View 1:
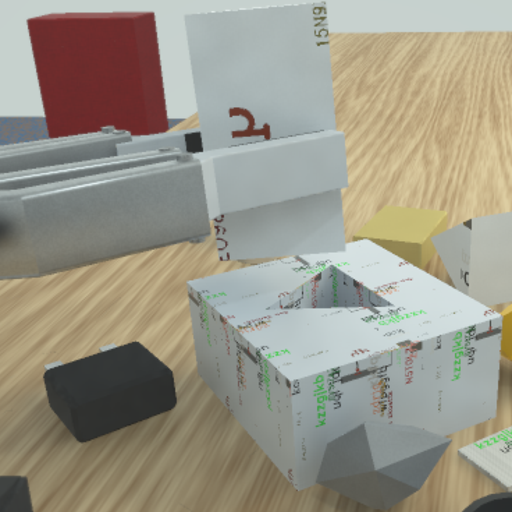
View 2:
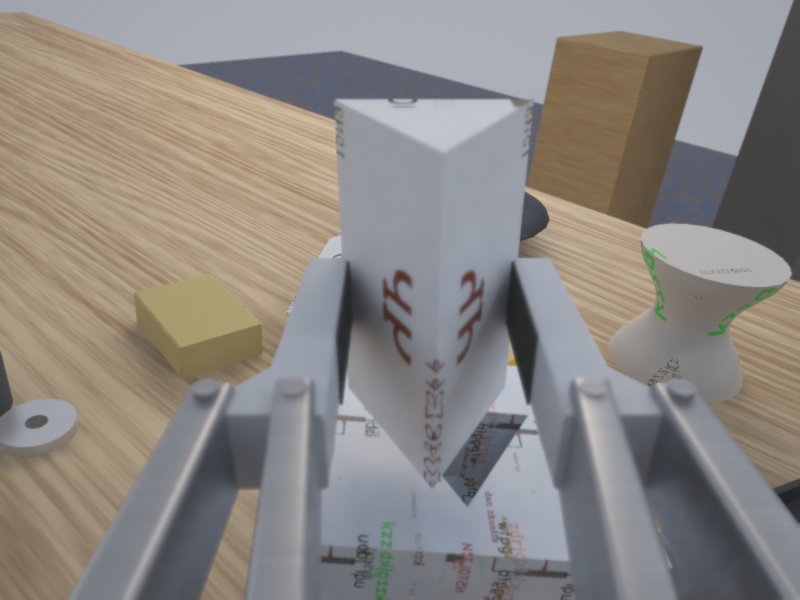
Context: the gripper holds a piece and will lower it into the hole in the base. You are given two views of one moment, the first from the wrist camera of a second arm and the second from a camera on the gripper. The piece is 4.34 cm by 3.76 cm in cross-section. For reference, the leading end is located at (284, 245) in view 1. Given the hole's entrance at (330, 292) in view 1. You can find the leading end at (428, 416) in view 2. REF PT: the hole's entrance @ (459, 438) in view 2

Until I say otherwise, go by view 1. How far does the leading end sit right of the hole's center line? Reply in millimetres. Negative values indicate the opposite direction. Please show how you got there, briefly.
Leading end at (284, 245), hole at (330, 292)
Gap along the axis ≈ 16.6 mm
Pushed straight in, it lands at (287, 288)
Its miss has a component of 43.0 px left
Scale that way ≈ 2.77 px/mm
Offset = 43.0 / 2.77 = 15.5 mm
=> -15.5
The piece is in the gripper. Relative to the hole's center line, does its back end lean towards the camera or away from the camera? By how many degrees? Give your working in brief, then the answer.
If it were straight, the piece would be seen about 69° from end-on
It's seen about 74° from end-on
Its back end leans 74 - 69 = 5° away from the camera, so its leading end points towards the camera
=> Away, 5°
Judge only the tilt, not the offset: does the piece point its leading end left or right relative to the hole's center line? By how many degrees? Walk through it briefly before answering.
Leading end at (284, 245)
50 mm back along its center line: (268, 99)
If it were straight, that would be at (275, 101)
The difference has a component of 7.2 px left
At about 3.05 px/mm, that's 7.2 / 3.05 = 2.4 mm
Its back end leans asin(2.4 / 50) = 3° that way, so its leading end points right
=> Right, 3°
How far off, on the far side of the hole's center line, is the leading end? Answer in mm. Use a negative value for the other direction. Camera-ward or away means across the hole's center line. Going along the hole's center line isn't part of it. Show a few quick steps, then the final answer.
View 1: leading end at (284, 245), hole at (330, 292)
View 2: leading end at (428, 416), hole at (459, 438)
Let g be the gap along the axis, d the offset away from view 1's camera, and s the offset to the right in view 1
s ≈ -15.5 mm
In view 1 it looks 17.0 mm out along the axis: 0.91 g + 0.41 d + 0.01 s = 17.0
In view 2 it looks -8.9 mm across the axis (right is positive): -0.97 d + 0.26 s = -8.9
Solving: g = 16.6 mm, d = 5.0 mm
=> 5.0
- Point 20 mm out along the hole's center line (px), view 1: (328, 239)
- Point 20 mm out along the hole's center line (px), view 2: (469, 382)
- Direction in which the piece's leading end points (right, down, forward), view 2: [0.00, 0.87, 0.50]
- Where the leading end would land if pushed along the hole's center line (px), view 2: (421, 464)
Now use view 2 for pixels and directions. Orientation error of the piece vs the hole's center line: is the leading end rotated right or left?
Right
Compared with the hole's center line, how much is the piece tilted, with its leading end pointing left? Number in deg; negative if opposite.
-5
